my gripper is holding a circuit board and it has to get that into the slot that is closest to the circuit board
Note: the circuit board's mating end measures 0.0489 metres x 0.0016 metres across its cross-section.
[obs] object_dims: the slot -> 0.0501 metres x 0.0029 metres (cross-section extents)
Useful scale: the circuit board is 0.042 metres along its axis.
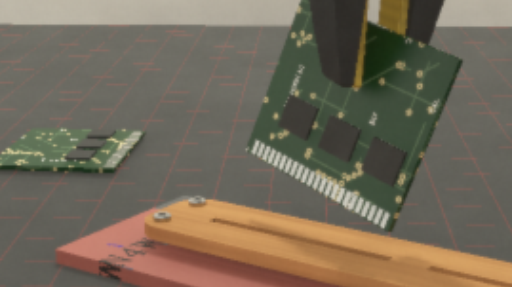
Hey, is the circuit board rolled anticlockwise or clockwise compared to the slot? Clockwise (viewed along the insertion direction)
Clockwise
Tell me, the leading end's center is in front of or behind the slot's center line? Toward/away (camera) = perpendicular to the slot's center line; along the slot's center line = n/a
Behind
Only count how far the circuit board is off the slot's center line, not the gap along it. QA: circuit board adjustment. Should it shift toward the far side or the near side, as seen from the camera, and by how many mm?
Near side, 6.6 mm
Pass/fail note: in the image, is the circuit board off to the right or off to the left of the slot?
Off to the right
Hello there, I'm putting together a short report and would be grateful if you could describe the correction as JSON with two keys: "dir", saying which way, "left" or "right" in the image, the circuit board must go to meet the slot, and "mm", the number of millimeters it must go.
{"dir": "left", "mm": 4.1}
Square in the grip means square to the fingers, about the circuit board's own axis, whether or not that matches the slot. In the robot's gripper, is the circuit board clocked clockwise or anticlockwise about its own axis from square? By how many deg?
Anticlockwise, 26.1°
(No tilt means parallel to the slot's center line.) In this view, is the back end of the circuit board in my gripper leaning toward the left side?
No
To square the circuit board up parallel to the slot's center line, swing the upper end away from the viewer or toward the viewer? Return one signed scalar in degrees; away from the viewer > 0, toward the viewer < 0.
-4.7
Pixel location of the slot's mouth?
(296, 238)
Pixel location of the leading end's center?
(314, 189)
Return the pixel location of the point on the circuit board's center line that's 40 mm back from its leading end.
(375, 33)
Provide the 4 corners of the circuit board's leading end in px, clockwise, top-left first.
(246, 151), (250, 152), (390, 231), (386, 231)
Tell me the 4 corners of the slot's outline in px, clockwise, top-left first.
(208, 220), (215, 217), (392, 257), (387, 261)
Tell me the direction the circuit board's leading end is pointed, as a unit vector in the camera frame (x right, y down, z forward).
[-0.34, 0.90, 0.26]
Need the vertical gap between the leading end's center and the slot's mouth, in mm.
10.3 mm
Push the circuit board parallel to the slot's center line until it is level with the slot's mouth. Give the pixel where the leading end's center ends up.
(313, 229)
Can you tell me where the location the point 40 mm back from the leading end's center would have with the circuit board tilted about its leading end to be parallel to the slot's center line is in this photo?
(317, 24)
